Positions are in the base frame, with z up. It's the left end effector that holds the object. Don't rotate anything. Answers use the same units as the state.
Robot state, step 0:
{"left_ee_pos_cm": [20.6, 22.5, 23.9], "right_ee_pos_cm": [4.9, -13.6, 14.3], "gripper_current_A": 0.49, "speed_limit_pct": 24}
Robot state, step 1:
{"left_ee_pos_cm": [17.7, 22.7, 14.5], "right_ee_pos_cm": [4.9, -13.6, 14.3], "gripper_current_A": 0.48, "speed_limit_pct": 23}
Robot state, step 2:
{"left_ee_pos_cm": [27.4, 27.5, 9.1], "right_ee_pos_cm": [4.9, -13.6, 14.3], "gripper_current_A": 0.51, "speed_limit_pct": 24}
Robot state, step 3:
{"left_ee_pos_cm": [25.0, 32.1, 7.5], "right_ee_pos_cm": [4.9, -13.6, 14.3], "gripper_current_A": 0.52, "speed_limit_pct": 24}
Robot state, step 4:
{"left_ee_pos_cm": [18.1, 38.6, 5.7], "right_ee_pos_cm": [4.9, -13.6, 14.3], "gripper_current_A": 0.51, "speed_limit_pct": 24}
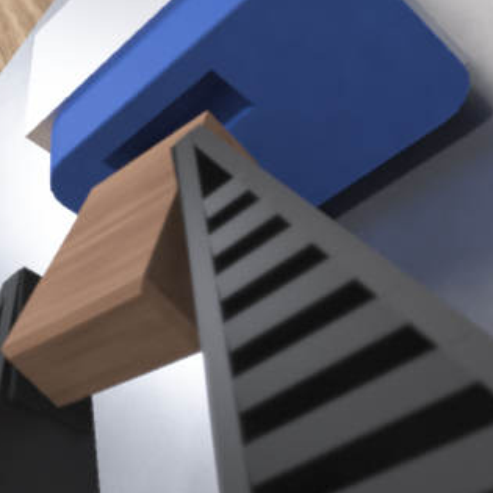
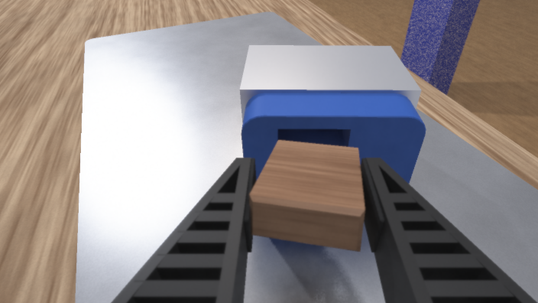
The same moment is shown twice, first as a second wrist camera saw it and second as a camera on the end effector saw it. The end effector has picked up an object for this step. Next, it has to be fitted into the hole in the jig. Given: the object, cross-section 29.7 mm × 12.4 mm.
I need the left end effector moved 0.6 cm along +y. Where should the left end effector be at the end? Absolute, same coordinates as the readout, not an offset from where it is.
[18.1, 39.2, 5.7]
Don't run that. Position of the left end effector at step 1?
[17.7, 22.7, 14.5]
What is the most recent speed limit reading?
24%
